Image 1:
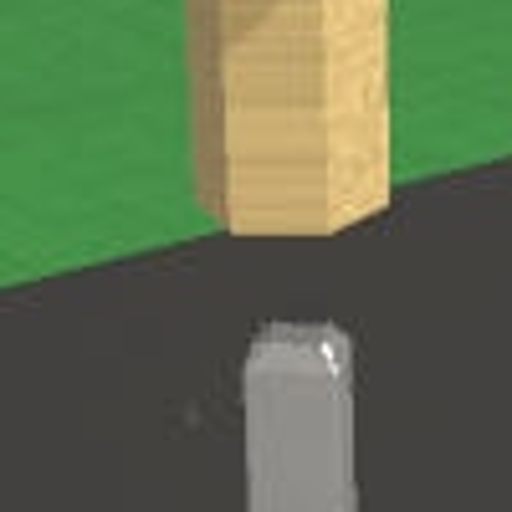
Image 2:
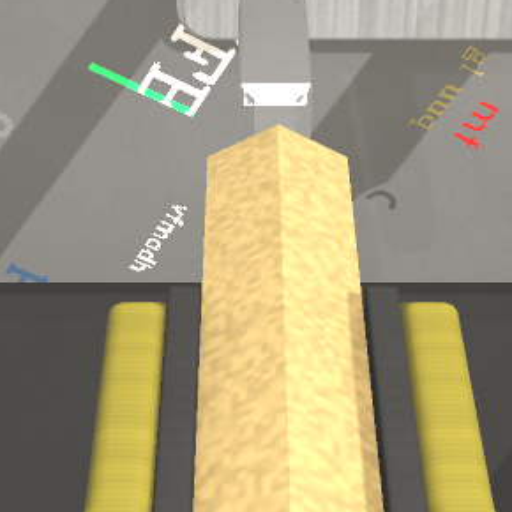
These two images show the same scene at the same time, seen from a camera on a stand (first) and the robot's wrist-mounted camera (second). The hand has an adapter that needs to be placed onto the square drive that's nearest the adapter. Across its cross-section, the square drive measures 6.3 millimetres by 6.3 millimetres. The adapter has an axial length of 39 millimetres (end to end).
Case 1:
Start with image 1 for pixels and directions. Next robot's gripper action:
It's lined up and straight, so slide it straight on.
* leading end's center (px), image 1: [291, 206]
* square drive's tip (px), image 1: [296, 334]
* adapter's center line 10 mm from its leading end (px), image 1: [286, 58]
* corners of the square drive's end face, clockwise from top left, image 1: [262, 318], [340, 320], [330, 349], [251, 348]
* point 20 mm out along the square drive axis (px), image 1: [286, 40]
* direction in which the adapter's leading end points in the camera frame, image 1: [0.07, 0.90, 0.42]
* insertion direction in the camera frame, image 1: [0.07, 0.90, 0.42]
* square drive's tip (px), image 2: [275, 123]
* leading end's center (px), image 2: [276, 186]
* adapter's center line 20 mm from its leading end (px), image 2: [282, 368]
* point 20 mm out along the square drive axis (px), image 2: [279, 280]
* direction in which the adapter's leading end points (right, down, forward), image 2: [0.00, -0.55, 0.84]
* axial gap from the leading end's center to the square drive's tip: 0.0088 m
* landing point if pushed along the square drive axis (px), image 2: [275, 123]
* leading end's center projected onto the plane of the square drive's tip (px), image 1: [296, 334]
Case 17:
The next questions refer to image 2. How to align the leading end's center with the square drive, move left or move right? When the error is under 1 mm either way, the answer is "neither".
neither
